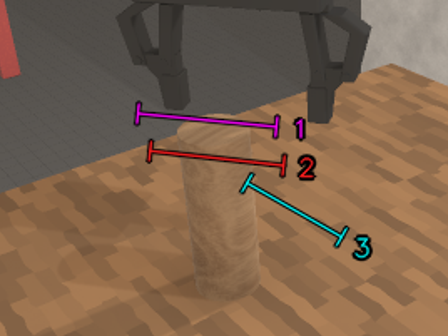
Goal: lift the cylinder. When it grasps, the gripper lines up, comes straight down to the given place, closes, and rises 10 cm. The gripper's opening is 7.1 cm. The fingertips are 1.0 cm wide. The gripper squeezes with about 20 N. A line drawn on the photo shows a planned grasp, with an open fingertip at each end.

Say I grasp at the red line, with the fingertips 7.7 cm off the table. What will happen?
It's held firmly, and lifts cleanly.
